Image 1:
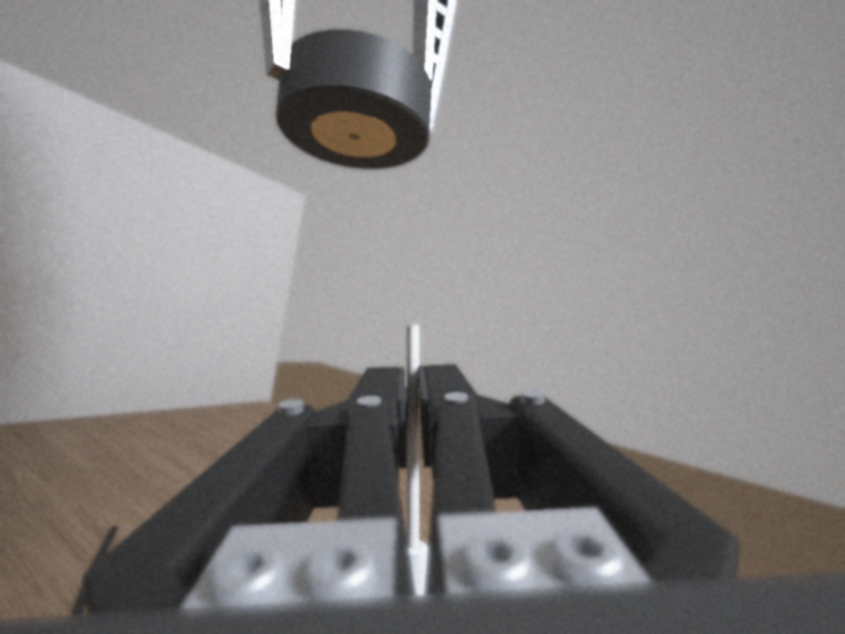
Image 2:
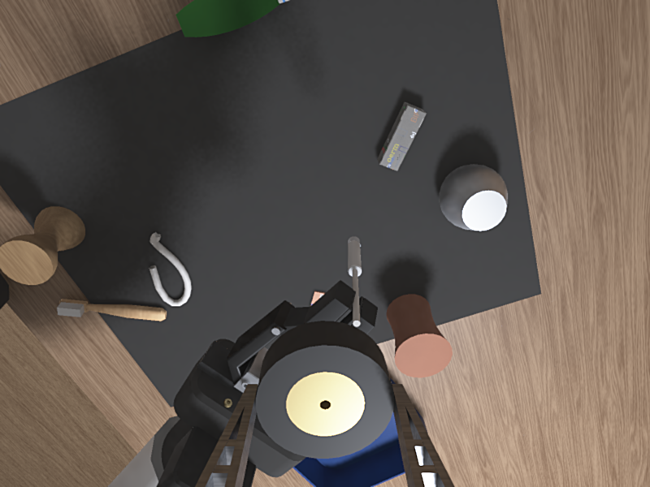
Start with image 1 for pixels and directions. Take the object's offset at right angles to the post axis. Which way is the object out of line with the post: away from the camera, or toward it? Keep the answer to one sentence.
It is out of line away from the camera.
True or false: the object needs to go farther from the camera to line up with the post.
False
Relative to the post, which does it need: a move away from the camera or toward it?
toward
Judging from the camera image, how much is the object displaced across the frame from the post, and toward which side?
17.1 mm toward the left
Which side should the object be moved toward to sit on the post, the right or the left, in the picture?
right
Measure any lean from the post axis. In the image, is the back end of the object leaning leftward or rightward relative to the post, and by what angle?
Rightward, 3.5°
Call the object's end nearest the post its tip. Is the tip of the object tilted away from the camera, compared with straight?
No
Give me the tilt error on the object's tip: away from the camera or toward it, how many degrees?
Toward the camera, 2.7°
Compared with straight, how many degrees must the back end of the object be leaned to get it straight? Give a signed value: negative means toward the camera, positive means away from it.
-2.7°
